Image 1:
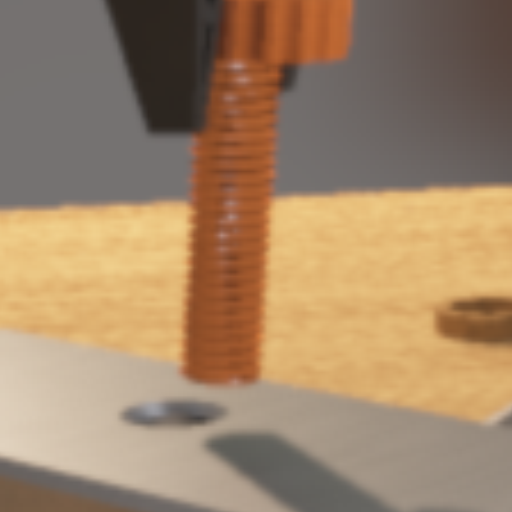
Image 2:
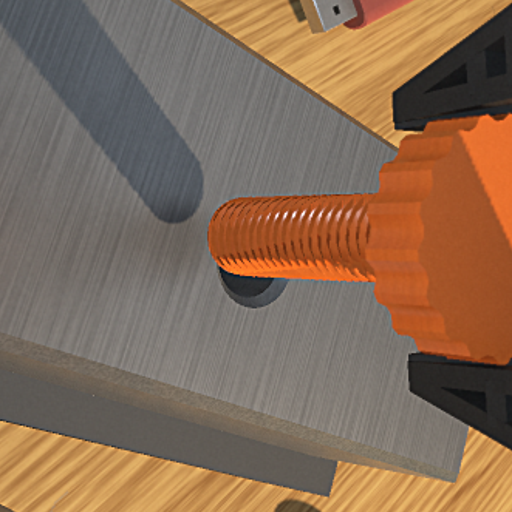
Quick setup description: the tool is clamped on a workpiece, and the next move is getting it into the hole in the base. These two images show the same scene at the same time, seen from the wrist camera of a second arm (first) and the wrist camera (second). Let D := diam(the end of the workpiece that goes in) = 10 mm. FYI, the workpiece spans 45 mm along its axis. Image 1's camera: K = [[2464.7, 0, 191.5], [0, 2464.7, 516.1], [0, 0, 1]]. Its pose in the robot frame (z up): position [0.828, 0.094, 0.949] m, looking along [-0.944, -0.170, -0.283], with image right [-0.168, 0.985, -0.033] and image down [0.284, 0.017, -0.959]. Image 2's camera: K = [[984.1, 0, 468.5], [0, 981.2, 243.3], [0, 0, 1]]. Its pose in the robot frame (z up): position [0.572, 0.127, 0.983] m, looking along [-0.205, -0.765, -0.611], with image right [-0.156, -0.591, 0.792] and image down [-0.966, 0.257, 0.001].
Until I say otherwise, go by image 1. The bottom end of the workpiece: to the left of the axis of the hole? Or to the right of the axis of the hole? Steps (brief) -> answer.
Leading end at [220, 376], hole at [174, 413]
Gap along the axis ≈ 5.8 mm
Pushed straight in, it lands at [221, 424]
Its miss has a component of 47.0 px right
Scale that way ≈ 8.46 px/mm
Offset = 47.0 / 8.46 = 5.6 mm
Answer: Right

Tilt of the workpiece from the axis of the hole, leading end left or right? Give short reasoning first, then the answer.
Leading end at [220, 376]
30 mm back along its center line: [236, 119]
If it were straight, that would be at [212, 117]
The difference has a component of 23.8 px right
At about 8.86 px/mm, that's 23.8 / 8.86 = 2.7 mm
Its back end leans asin(2.7 / 30) = 5° that way, so its leading end points left
Answer: Left

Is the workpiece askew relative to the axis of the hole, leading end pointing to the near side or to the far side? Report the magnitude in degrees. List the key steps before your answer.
If it were straight, the workpiece would be seen about 77° from end-on
It's seen about 75° from end-on
Its back end leans 77 - 75 = 2° to the near side, so its leading end points to the far side
Answer: 2° to the far side

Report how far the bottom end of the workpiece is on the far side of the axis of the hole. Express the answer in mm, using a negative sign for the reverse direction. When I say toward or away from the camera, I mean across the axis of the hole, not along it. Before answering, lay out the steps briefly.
Image 1: leading end at [220, 376], hole at [174, 413]
Image 2: leading end at [239, 236], hole at [256, 259]
Let g be the gap along the axis, d the offset away from image 1's camera, and s the offset to the right in image 1
s ≈ 5.6 mm
In image 1 it looks 4.1 mm out along the axis: 0.97 g + 0.24 d = 4.1
In image 2 it looks -2.9 mm across the axis (down is positive): 0.9 d + 0.44 s = -2.9
Solving: g = 5.7 mm, d = -6.0 mm
Answer: -6.0

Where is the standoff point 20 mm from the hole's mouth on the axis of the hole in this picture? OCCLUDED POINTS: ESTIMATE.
[168, 248]

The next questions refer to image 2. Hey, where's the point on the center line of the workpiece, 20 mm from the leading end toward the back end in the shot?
[340, 237]

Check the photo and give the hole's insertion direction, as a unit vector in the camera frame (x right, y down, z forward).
[-0.79, 0.00, 0.61]

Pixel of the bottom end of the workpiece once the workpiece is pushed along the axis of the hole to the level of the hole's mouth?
[210, 236]
